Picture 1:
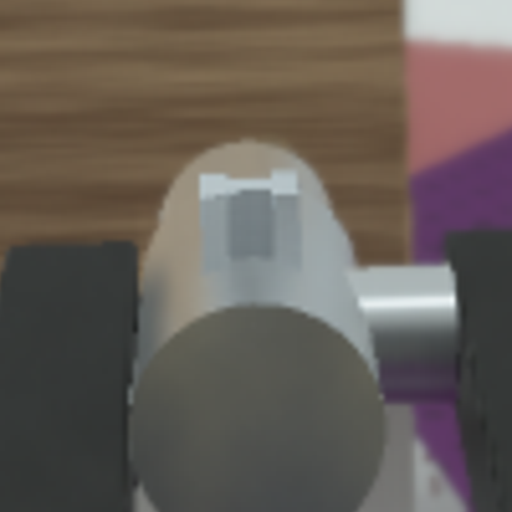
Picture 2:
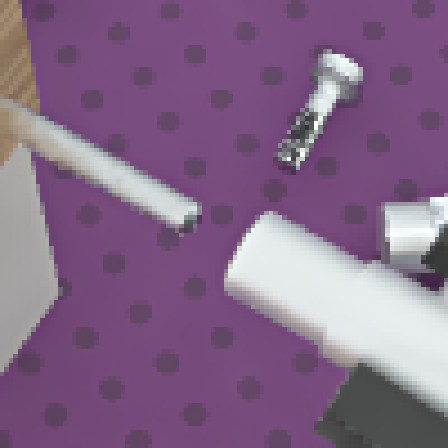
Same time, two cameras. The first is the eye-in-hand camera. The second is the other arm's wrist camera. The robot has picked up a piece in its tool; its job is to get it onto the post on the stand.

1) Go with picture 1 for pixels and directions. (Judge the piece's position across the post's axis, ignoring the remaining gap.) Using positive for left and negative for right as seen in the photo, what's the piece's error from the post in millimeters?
+3 mm
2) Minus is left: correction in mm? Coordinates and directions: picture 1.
3 mm
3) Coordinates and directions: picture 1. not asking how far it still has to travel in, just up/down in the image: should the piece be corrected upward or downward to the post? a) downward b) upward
a
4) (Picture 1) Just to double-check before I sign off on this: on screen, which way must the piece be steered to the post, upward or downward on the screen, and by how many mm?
Downward, 6 mm
